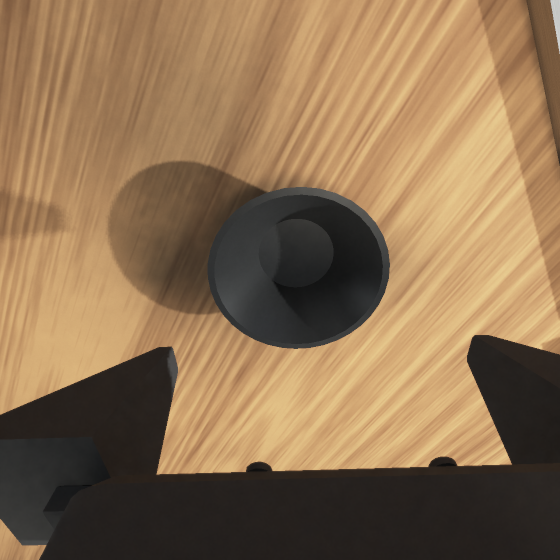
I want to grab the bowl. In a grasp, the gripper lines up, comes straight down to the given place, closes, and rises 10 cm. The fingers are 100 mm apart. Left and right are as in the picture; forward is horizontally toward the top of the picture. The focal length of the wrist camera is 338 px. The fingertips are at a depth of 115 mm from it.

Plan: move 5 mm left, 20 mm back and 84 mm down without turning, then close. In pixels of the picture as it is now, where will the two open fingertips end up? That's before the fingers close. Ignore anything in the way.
(211, 287) and (381, 280)

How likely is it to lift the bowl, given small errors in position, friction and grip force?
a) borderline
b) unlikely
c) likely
c
